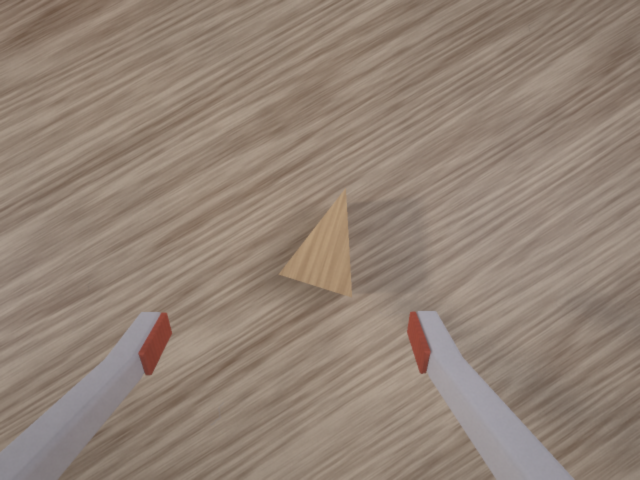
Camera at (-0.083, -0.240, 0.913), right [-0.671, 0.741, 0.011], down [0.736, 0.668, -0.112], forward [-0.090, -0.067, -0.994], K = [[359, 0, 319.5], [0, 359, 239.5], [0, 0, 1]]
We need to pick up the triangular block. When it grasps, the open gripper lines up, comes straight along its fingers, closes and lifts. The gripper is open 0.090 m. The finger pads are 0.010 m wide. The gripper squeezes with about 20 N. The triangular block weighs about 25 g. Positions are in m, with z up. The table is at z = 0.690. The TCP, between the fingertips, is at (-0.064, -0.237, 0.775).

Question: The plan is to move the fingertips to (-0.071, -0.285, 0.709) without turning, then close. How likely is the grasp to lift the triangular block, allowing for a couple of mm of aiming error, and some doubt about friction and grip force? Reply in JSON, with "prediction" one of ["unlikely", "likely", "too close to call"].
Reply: {"prediction": "unlikely"}

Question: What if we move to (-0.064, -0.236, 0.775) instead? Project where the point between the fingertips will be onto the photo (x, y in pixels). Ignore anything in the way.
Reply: (292, 324)

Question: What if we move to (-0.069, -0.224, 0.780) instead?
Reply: (322, 338)
